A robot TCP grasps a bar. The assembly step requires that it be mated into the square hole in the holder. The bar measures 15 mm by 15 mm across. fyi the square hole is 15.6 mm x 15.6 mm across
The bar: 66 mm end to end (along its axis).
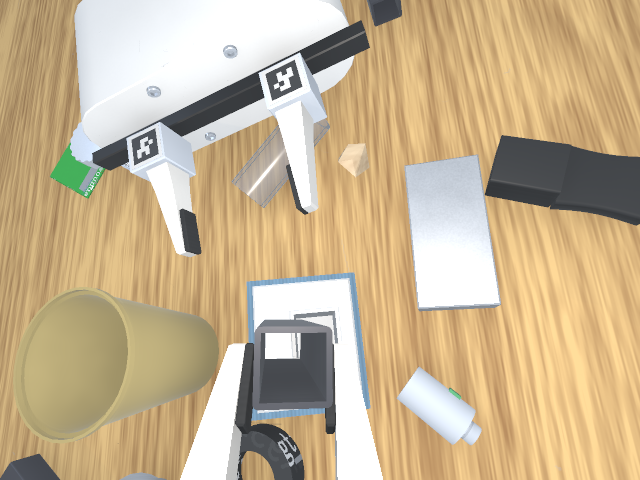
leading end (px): [282, 340]
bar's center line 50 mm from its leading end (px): [289, 357]
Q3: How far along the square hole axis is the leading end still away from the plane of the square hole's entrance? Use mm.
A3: Can't tell exactly from nearly end-on: about 0 to 8 mm. A look from the side would settle it.
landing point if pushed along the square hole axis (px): [283, 340]
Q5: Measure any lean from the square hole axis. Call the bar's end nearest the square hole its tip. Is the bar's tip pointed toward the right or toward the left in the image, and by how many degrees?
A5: Toward the left, 6.3°
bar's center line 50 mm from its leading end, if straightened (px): [266, 335]
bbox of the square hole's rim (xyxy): [293, 310, 339, 357]
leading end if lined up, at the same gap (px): [316, 333]
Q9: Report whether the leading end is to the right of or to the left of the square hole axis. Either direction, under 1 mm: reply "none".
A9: left
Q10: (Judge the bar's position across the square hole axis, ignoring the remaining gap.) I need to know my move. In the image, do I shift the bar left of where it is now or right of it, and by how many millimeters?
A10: Right of it, 12.0 mm
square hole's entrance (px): [316, 333]
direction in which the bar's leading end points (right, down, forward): [-0.13, 0.19, 0.97]
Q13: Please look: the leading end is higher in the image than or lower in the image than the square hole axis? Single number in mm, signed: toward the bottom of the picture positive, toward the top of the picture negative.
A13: 2.4
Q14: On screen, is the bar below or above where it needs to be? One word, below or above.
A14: below
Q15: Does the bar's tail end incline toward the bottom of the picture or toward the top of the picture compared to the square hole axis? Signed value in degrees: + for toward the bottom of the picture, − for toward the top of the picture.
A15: 5.5
